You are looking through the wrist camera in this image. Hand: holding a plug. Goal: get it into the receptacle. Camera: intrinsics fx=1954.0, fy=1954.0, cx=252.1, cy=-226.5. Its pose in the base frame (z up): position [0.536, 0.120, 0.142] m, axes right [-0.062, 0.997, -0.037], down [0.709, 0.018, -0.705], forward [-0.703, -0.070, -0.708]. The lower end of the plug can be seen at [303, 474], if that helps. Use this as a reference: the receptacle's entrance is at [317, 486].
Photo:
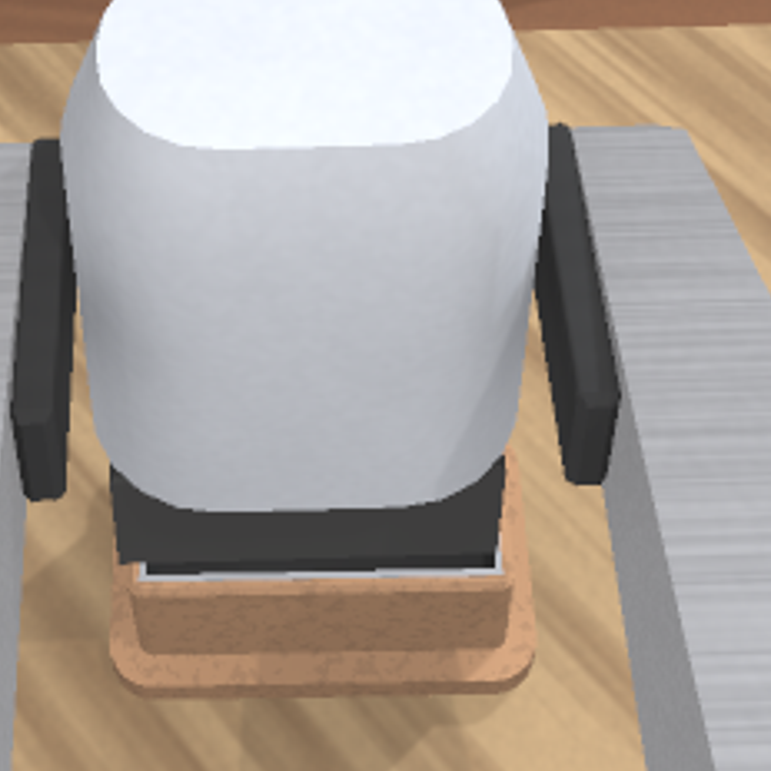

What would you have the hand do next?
Swing the plug's back end 6 degrees towards the camera, pivoting on its lower end. Move the plug 0.9 mm right and 4.2 mm away from the camera. Then push it straight in.
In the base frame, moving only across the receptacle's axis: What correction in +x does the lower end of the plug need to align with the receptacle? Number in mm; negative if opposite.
-4.3
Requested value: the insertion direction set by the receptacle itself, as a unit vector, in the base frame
[0.00, 0.00, -1.00]
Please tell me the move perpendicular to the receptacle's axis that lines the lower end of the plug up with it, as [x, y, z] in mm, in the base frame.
[-4.3, 0.5, 0.0]
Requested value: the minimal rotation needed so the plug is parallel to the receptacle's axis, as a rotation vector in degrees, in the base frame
[1, 6, 0]
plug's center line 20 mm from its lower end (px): [303, 271]
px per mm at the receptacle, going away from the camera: 14.7
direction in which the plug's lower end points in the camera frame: [0.02, 0.78, 0.63]
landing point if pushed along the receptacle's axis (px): [306, 549]
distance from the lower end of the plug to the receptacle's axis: 4.3 mm
